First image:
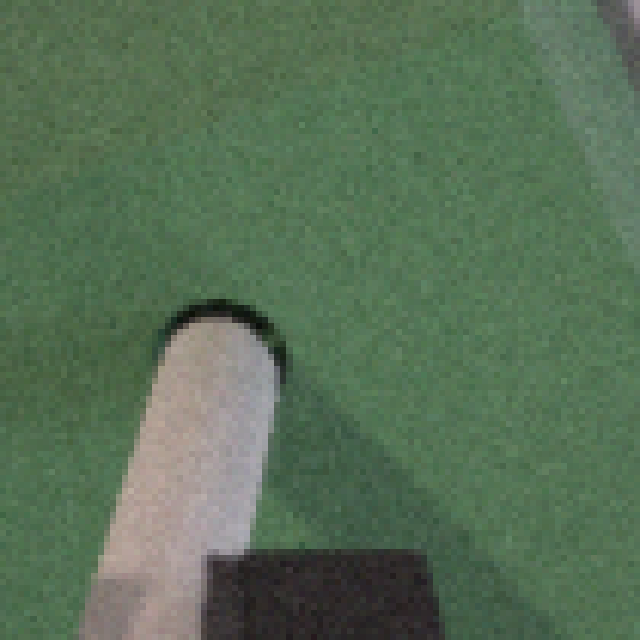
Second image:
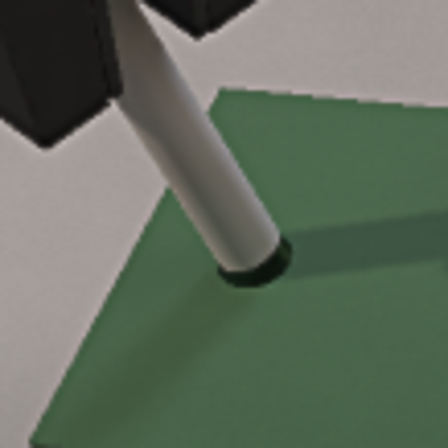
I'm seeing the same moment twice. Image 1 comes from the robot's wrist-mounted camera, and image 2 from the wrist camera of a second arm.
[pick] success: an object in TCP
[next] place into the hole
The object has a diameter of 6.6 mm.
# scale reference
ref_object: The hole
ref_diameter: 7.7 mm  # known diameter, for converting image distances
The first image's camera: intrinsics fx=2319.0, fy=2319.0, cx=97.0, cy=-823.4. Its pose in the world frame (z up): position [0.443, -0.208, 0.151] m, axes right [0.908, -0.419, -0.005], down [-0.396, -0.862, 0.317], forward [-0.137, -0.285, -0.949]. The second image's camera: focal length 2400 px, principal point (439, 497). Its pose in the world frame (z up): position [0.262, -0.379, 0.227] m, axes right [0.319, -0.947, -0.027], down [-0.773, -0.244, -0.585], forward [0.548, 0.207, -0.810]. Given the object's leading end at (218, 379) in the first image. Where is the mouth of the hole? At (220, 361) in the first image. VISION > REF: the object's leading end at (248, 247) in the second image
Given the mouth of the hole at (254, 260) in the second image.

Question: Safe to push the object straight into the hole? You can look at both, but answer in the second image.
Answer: No. Tilt the object's back end 10° right and 7° towards the camera, pivoting on its tip. Then slide it straight in.
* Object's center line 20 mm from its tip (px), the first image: (167, 583)
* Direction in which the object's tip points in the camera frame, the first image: [0.17, 0.03, 0.98]
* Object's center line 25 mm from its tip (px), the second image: (128, 57)
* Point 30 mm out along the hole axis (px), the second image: (172, 27)
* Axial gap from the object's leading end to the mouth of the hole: 1.8 mm
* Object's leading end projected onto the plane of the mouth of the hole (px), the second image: (253, 259)
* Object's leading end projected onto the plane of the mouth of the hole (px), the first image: (219, 358)
